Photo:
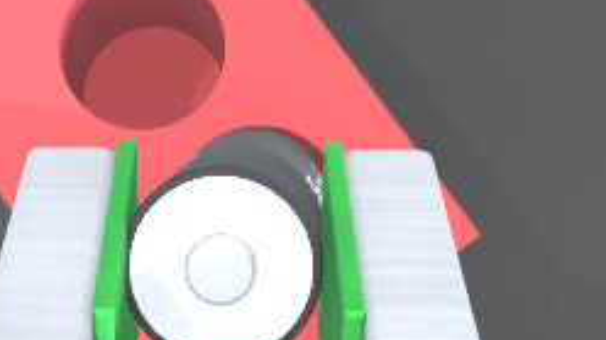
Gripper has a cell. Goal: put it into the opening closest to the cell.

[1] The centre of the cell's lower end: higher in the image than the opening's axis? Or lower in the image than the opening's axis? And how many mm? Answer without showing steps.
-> 0.5 mm higher

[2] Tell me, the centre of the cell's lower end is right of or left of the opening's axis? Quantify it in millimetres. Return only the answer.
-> 0.7 mm left

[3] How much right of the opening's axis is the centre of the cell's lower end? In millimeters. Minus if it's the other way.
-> -0.7

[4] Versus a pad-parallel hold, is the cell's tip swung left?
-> no

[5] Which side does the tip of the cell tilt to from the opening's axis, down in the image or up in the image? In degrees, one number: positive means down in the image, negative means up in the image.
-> -11

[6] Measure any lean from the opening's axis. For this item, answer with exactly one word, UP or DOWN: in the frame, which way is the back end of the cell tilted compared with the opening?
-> DOWN

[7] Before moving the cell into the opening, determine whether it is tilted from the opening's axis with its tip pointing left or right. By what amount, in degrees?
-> 3° right

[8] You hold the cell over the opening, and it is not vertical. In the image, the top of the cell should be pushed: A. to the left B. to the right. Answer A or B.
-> B
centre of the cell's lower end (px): (253, 201)
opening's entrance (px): (260, 208)
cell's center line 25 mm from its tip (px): (240, 229)
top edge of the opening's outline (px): (260, 125)
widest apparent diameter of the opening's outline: 168 px
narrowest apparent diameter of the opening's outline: 166 px
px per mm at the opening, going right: 10.1
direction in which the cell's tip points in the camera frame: [0.06, -0.10, 0.99]

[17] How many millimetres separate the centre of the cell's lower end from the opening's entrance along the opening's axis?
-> Can't tell exactly when looking along the axis: roughly 0 to 15 mm. A look from the side would help.
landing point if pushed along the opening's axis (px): (253, 203)
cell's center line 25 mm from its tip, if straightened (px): (258, 170)
